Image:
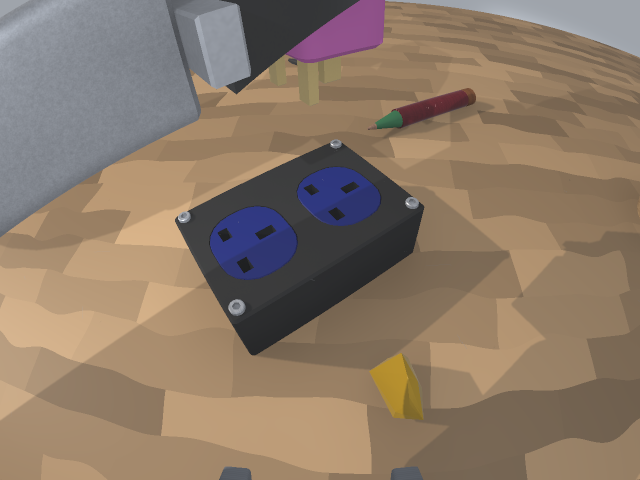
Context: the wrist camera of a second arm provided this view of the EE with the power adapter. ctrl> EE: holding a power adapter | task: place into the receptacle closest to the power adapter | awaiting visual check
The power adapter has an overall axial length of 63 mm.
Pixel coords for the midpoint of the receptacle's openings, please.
(338, 193)

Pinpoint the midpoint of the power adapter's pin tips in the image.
(314, 85)

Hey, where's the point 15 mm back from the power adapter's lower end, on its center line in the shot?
(312, 49)

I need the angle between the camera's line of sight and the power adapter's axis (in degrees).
65

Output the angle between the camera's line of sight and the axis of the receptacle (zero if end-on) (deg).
47

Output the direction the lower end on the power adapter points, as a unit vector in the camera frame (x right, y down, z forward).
[0.03, 0.64, 0.77]

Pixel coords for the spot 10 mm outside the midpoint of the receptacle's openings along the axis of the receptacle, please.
(338, 178)

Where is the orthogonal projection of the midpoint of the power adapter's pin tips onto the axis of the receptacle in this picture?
(336, 77)

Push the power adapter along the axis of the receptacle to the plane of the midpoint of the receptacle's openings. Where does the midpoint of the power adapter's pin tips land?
(321, 202)

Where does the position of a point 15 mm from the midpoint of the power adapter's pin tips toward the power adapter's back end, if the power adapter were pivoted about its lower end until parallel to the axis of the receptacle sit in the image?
(311, 49)

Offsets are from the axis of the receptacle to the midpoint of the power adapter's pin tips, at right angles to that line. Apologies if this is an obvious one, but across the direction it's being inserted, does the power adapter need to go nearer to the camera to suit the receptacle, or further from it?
further

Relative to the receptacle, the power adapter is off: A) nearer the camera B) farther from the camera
A

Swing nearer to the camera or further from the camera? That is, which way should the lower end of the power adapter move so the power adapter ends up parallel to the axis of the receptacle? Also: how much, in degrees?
1° further
